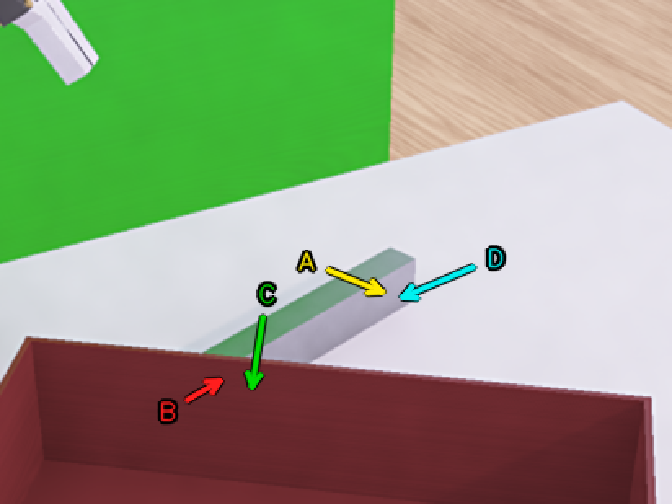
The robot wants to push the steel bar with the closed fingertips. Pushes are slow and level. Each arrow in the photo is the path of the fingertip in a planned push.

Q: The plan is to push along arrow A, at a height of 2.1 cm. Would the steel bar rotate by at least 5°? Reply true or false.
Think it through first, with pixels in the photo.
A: The push goes from (328, 270) to (381, 291).
In the photo, it goes mostly right.
The center of mass is at (313, 325). Projected to the push's height, it's at (313, 315).
The push's line passes above the center of mass.
Pushing right, above the center of mass, turns it clockwise.
Answer: true
